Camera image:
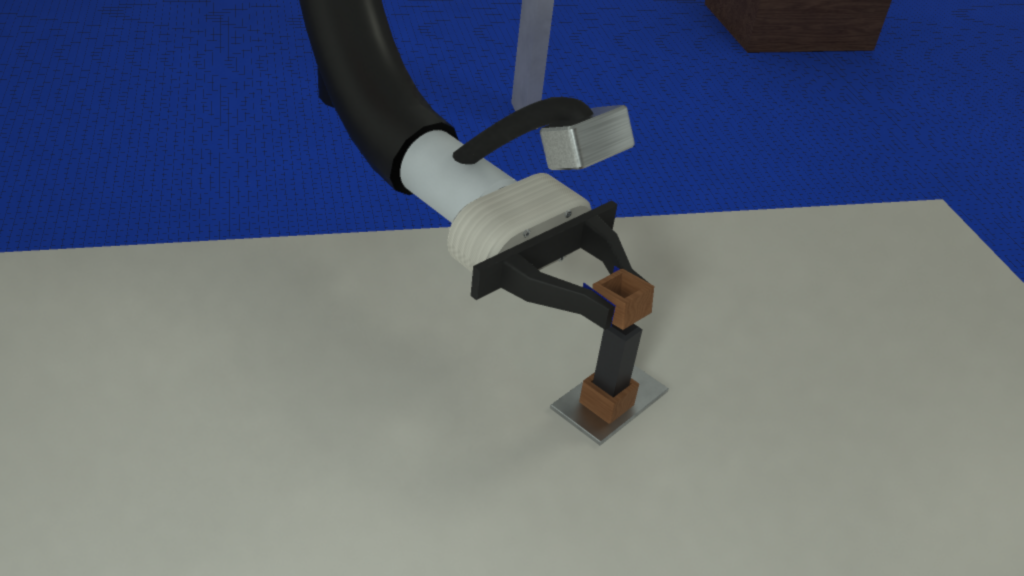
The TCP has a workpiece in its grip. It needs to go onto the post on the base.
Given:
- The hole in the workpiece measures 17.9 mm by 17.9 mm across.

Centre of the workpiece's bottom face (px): (621,311)
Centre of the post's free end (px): (624,325)
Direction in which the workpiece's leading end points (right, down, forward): [-0.01, 0.84, 0.55]
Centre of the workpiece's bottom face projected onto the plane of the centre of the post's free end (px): (618,325)

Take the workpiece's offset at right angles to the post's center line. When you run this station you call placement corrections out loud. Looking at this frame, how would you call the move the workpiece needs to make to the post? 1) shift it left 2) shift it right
2

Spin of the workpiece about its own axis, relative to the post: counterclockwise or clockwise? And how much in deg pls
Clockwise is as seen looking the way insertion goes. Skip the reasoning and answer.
4° clockwise

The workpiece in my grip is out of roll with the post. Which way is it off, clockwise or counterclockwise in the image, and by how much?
Clockwise, by 4°.

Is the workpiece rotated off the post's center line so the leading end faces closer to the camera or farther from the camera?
Closer

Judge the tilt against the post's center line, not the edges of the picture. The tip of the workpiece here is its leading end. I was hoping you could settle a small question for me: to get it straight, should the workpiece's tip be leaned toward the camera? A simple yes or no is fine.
No

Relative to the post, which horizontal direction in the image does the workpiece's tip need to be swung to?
Left

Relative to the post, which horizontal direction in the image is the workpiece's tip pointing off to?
Right
